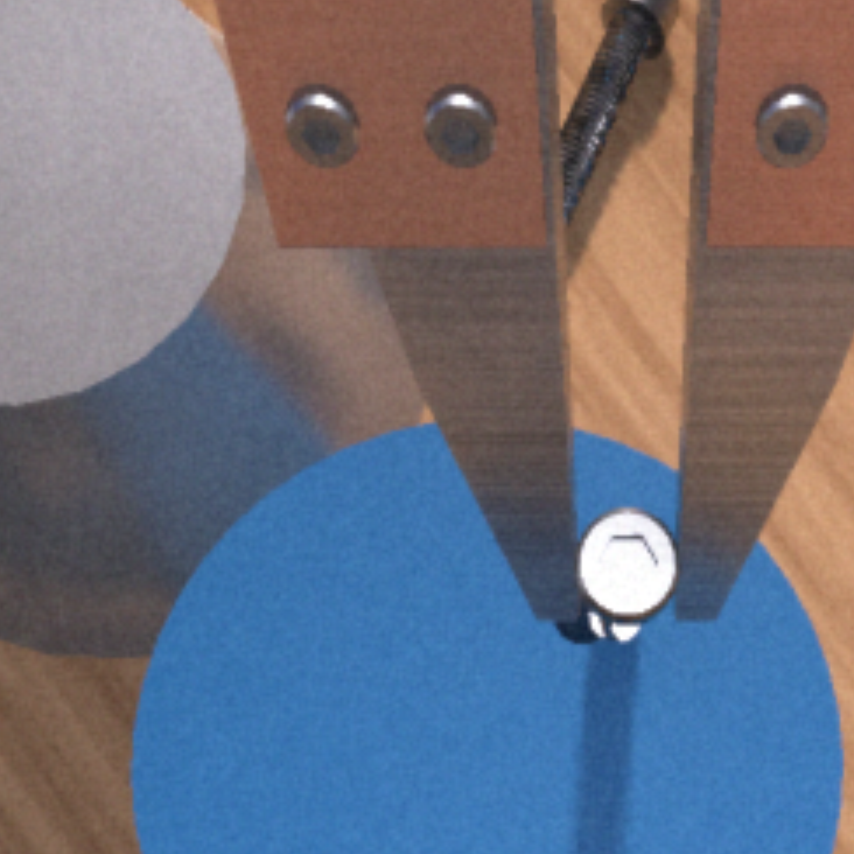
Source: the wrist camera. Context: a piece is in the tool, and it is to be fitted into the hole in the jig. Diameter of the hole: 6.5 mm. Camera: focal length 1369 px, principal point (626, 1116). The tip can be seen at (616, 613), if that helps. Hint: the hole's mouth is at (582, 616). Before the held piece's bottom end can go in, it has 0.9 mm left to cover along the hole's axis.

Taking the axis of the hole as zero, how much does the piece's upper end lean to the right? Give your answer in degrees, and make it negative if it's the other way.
1
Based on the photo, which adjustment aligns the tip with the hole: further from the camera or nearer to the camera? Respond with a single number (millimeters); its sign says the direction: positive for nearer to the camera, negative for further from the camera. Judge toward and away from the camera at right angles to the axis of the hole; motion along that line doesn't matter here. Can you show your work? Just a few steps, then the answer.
Tip at (616, 613), hole at (582, 616)
Gap along the axis ≈ 0.9 mm
Pushed straight in, it lands at (616, 616)
Its miss has a component of 2.8 px nearer to the camera
Scale that way ≈ 8.71 px/mm
Offset = 2.8 / 8.71 = 0.3 mm
So: -0.3
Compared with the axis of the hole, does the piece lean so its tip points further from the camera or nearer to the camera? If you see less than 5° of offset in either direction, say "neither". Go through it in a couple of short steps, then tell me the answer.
If it were straight, the piece would be seen about 23° from end-on
It's seen about 7° from end-on
Its upper end leans 23 - 7 = 16° nearer to the camera, so its tip points further from the camera
So: further
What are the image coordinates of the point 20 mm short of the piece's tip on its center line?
(622, 588)
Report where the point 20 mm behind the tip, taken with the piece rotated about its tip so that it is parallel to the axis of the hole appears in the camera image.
(613, 528)
